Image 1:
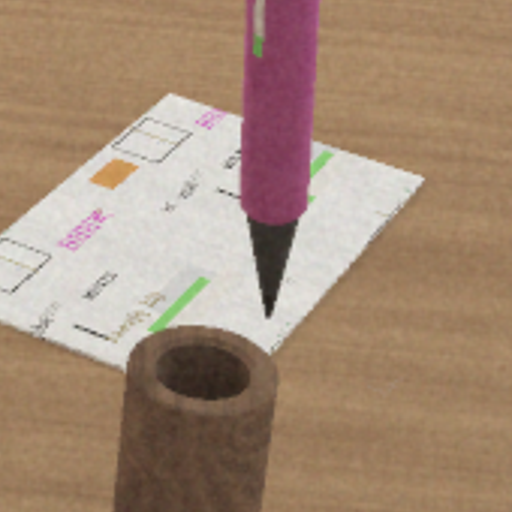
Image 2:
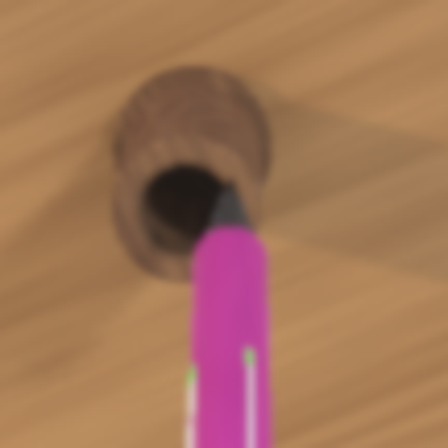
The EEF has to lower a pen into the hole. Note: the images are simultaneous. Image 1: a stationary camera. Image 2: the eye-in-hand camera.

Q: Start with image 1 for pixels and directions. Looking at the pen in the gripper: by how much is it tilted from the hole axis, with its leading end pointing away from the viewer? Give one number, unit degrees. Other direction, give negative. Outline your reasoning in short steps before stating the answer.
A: Leading end at (268, 316)
30 mm back along its center line: (276, 145)
If it were straight, that would be at (293, 121)
The difference has a component of 21.6 px toward the viewer
At about 3.8 px/mm, that's 21.6 / 3.8 = 5.7 mm
Its back end leans asin(5.7 / 30) = 11° that way, so its leading end points away from the viewer
Final answer: 11

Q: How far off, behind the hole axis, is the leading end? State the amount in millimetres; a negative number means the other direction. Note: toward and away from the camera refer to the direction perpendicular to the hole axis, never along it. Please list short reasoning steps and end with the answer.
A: Image 1: leading end at (268, 316), hole at (203, 367)
Image 2: leading end at (231, 181), hole at (186, 213)
Let g be the gap along the axis, d the offset away from image 1's camera, and s the offset to the right in image 1
s ≈ 7.8 mm
In image 1 it looks 7.7 mm out along the axis: 0.82 g + 0.57 d - 0.01 s = 7.7
In image 2 it looks -4.6 mm out along the axis: 0.28 g - 0.87 d - 0.41 s = -4.6
Solving: g = 6.8 mm, d = 3.8 mm
Final answer: 3.8

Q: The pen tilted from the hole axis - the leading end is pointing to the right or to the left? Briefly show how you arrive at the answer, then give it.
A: Leading end at (268, 316)
30 mm back along its center line: (276, 145)
If it were straight, that would be at (293, 121)
The difference has a component of 14.8 px to the left
At about 7.86 px/mm, that's 14.8 / 7.86 = 1.9 mm
Its back end leans asin(1.9 / 30) = 4° that way, so its leading end points to the right
Final answer: right
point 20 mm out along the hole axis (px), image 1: (218, 240)
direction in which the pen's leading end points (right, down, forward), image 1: [0.01, 0.82, 0.57]
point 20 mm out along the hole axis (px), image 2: (181, 259)
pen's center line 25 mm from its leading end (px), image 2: (230, 278)
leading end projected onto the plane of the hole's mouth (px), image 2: (231, 167)
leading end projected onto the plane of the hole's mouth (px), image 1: (262, 358)

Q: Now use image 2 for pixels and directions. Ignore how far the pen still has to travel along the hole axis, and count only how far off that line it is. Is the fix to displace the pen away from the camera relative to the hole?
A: Yes

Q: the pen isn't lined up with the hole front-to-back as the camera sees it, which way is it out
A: forward, toward the camera
